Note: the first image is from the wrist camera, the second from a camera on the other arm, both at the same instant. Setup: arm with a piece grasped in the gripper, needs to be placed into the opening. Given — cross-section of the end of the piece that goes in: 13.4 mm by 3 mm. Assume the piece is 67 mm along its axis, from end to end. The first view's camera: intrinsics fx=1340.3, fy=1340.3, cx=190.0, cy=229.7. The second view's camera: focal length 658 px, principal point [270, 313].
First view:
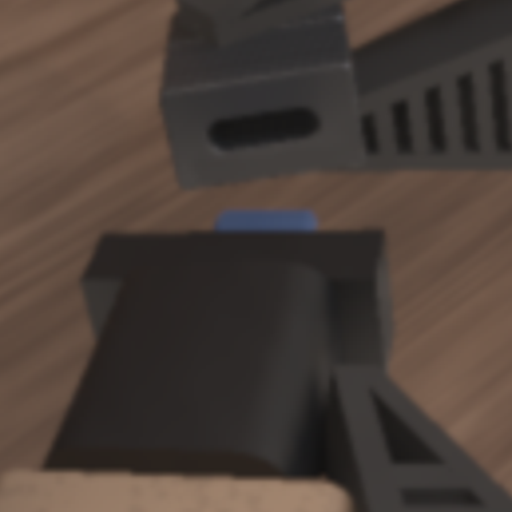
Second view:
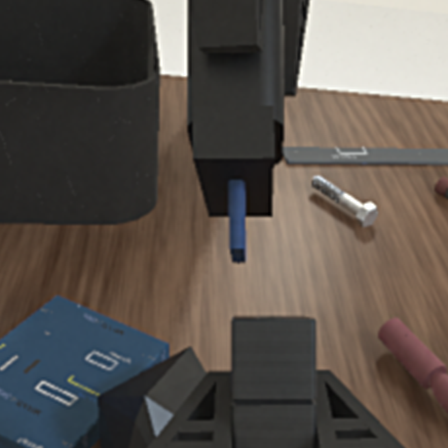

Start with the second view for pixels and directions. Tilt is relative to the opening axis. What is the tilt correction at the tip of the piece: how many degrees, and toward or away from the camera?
10° away from the camera
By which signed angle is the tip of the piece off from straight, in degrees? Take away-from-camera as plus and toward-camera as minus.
-10°
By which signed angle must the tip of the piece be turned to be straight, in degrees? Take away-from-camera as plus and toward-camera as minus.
+10°
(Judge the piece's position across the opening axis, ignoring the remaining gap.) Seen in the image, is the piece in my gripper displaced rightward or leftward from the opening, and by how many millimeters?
Leftward, 7 mm
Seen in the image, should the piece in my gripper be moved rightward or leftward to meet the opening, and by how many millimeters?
Rightward, 7 mm
